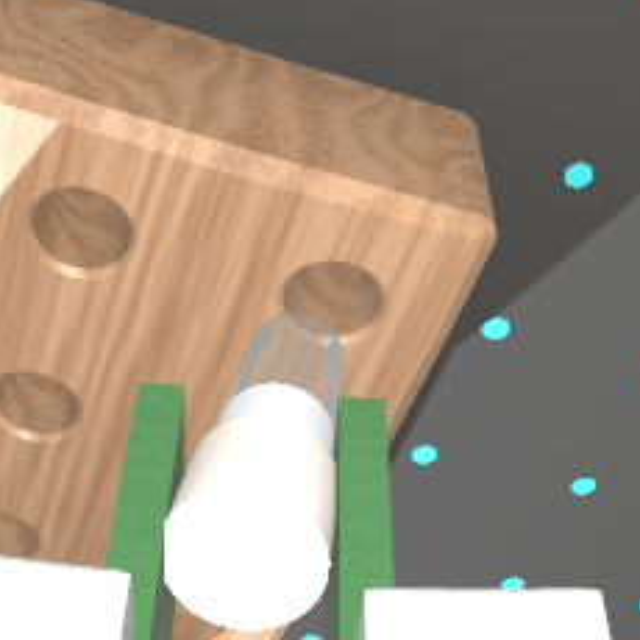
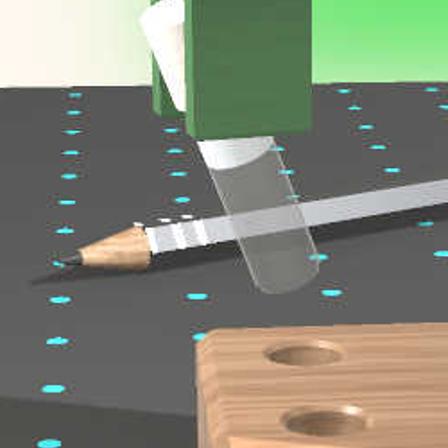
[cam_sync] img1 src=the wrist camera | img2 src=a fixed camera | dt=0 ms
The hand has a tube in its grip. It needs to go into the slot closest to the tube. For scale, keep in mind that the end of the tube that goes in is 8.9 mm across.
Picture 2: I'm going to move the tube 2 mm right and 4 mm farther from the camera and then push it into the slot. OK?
No. Swing the tube's back end 19 deg right and 13 deg farther from the camera, pivoting on its leading end. Then make that move, and push it straight in.
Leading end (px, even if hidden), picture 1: x=297, y=355
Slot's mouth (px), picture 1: x=332, y=304
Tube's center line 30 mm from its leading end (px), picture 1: x=259, y=499
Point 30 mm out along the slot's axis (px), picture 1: x=331, y=531
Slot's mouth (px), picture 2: x=305, y=352
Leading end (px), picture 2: x=289, y=276
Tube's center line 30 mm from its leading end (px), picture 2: x=208, y=70
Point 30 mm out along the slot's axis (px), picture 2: x=305, y=130
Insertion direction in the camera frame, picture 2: [-0.01, 0.94, 0.34]
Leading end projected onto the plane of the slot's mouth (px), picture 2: x=289, y=362
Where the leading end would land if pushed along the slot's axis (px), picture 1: x=300, y=276
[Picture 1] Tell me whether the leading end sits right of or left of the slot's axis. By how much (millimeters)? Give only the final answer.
Left, 3 mm
